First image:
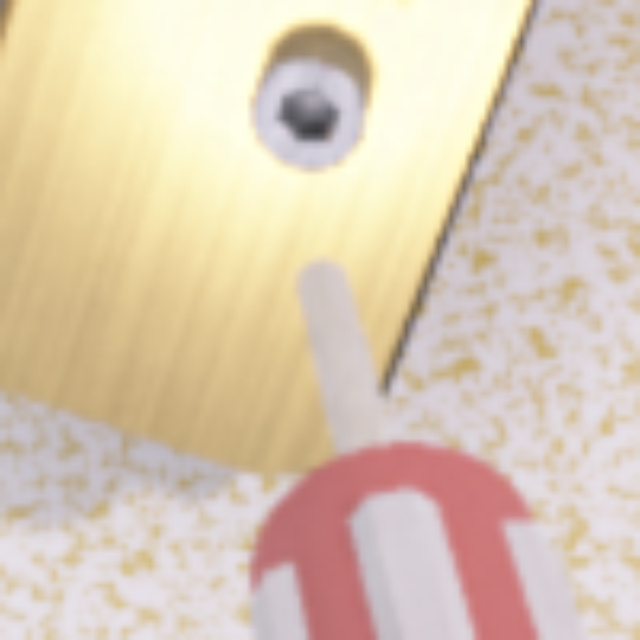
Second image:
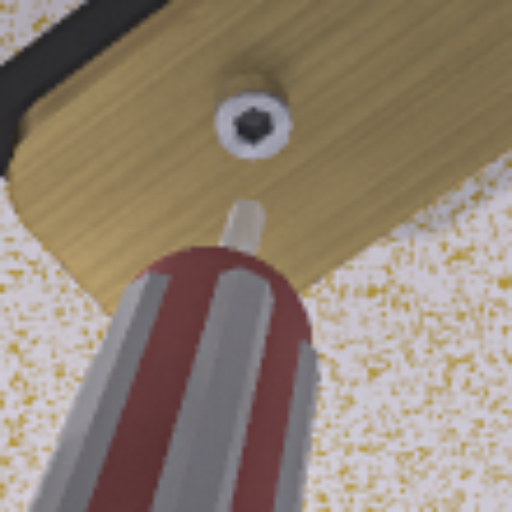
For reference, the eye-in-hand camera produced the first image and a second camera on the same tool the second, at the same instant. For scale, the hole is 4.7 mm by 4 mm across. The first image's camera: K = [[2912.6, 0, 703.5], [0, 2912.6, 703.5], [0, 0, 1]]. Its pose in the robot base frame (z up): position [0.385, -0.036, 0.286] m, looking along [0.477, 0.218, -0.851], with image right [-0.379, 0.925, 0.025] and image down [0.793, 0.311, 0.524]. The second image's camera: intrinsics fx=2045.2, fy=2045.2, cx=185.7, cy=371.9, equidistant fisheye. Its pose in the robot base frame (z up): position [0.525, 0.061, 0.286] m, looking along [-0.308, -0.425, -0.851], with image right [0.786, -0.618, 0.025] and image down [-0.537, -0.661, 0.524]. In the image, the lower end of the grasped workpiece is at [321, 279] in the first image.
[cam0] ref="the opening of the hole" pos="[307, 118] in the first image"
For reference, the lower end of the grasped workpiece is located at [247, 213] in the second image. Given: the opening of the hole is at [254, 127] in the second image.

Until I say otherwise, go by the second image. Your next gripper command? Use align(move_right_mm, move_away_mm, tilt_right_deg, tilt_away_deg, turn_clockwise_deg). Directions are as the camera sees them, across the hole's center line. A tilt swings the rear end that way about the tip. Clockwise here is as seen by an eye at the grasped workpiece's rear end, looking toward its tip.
align(1.9, 3.3, 6, 11, 20)
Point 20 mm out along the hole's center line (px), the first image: [283, 213]
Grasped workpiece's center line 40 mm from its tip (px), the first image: [400, 580]
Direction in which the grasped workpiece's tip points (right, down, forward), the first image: [-0.22, -0.58, 0.79]
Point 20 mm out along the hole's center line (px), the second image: [264, 201]
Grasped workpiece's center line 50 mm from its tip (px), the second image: [199, 389]
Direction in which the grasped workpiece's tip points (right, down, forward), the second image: [0.11, -0.37, 0.92]
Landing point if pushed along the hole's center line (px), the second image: [235, 104]
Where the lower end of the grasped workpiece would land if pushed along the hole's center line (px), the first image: [352, 136]

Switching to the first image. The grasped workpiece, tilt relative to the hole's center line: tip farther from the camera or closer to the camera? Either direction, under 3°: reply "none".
none
